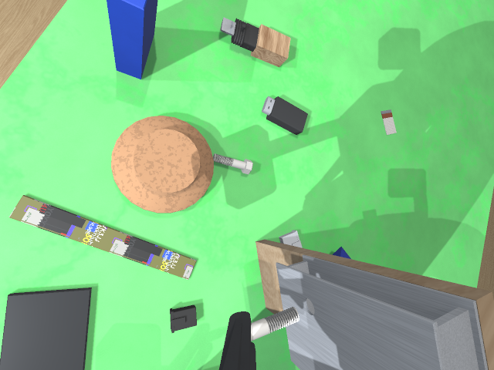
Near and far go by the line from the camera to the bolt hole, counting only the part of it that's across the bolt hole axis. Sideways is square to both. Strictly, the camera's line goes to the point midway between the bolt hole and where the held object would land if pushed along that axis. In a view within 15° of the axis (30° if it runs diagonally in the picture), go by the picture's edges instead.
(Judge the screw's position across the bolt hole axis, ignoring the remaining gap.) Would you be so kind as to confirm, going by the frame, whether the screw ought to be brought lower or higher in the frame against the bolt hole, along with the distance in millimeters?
Higher, 0.9 mm

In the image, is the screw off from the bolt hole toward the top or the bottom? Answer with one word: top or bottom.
bottom

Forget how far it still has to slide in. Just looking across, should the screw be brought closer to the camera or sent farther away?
closer
